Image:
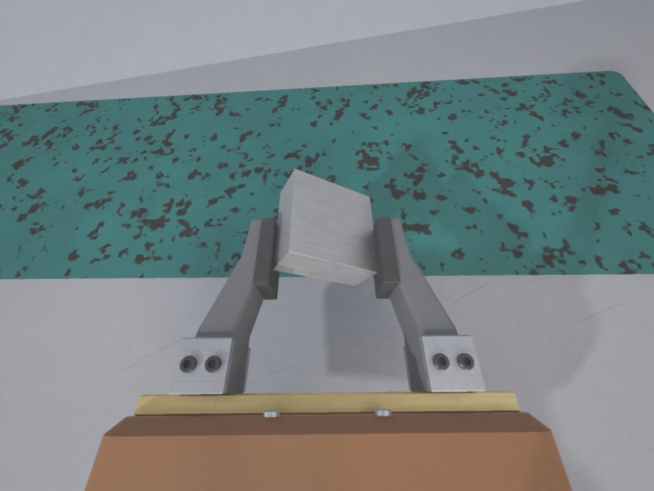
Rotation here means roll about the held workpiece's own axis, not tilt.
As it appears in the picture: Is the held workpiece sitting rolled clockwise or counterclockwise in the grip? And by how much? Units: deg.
Clockwise, 29 deg

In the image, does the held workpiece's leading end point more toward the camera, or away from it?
Away

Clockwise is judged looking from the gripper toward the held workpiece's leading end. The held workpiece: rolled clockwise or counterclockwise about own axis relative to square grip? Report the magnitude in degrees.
Clockwise, 29 deg

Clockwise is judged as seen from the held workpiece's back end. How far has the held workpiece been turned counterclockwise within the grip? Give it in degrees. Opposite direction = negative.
-29
